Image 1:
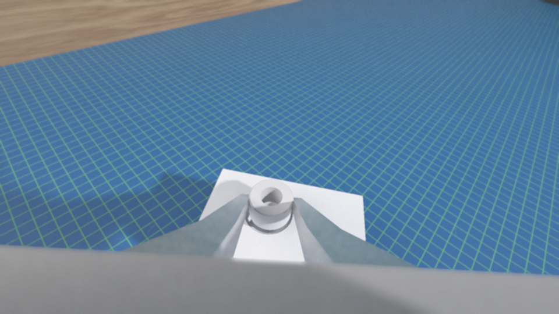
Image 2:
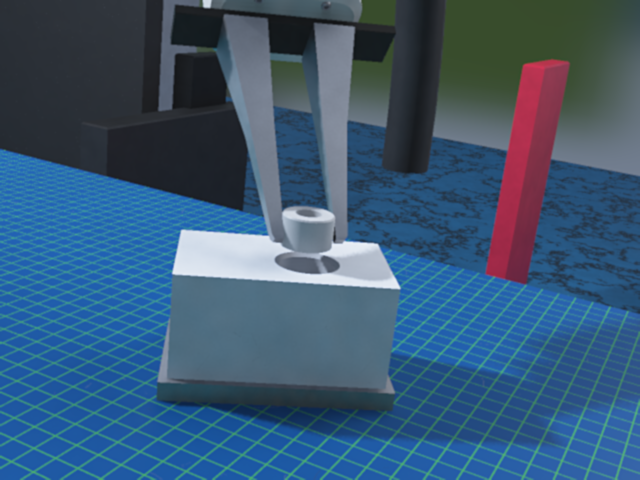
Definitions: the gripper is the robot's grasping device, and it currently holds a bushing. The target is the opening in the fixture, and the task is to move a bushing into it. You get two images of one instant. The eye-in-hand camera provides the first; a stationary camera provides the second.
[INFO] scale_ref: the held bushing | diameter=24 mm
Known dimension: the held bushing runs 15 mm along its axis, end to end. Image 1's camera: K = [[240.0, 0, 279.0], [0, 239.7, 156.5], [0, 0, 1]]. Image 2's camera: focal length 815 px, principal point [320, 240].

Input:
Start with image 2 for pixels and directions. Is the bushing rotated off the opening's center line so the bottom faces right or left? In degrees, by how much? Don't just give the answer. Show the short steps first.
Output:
Bottom at [305, 244]
10 mm back along its center line: [307, 223]
If it were straight, that would be at [307, 223]
The difference has a component of 0.0 px right
At about 2.22 px/mm, that's 0.0 / 2.22 = 0.0 mm
Its top leans asin(0.0 / 10) = 0° that way
Final answer: 0 deg
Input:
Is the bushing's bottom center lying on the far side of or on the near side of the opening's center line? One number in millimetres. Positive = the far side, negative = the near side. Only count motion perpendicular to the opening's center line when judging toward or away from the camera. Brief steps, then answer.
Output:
Image 2: bottom at [305, 244], opening at [307, 262]
Image 1: bottom at [270, 210], opening at [268, 211]
Let g be the gap along the axis, d the offset away from image 2's camera, and s the offset to the right in image 2
s ≈ -1.6 mm
In image 2 it looks 7.9 mm out along the axis: 0.94 g + 0.33 d = 7.9
In image 1 it looks 0.6 mm out along the axis: 0.51 g - 0.83 d + 0.22 s = 0.6
Solving: g = 7.2 mm, d = 3.3 mm
Final answer: 3.3
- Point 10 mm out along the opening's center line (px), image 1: [269, 202]
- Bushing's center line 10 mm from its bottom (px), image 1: [271, 201]
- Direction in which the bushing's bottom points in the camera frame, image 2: [-0.11, 0.95, 0.31]
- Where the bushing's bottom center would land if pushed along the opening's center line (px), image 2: [303, 259]
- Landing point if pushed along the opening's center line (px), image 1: [269, 216]
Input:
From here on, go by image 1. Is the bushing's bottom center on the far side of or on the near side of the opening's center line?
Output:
Near side
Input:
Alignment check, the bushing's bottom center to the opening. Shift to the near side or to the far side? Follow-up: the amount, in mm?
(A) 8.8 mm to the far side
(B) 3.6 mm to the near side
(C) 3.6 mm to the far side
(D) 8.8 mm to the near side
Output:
C
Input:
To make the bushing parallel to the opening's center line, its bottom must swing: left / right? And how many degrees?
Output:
0 deg
